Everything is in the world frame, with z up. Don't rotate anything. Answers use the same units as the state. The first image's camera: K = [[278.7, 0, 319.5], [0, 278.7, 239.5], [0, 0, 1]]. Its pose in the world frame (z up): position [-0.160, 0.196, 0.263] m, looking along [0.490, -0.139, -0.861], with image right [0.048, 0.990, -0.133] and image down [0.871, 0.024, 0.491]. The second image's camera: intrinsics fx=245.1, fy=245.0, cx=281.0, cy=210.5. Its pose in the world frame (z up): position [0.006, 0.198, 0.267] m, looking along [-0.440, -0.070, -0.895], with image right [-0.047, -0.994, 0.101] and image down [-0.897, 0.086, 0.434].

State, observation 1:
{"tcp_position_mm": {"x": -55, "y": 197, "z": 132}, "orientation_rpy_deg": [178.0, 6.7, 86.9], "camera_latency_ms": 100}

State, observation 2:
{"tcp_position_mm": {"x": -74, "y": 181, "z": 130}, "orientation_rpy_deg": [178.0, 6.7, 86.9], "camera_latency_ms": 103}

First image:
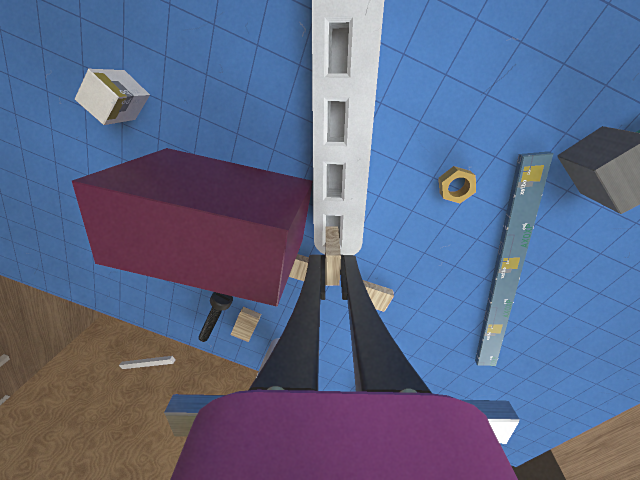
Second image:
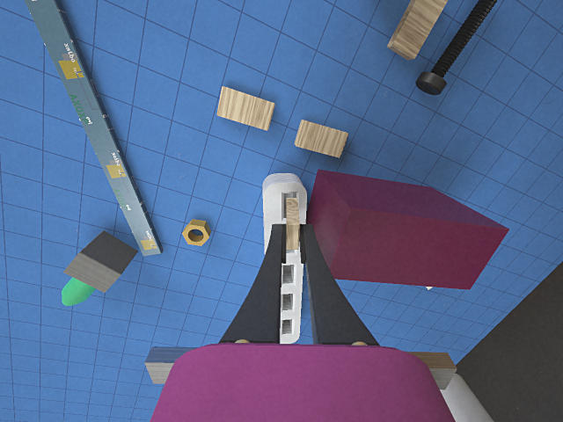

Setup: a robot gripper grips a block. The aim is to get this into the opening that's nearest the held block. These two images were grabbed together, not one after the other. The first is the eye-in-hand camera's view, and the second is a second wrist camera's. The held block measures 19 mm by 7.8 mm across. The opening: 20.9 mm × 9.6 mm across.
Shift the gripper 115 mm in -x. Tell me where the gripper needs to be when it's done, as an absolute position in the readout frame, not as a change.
{"x": -189, "y": 181, "z": 130}
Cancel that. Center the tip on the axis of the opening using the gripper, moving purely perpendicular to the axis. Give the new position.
{"x": -76, "y": 181, "z": 130}
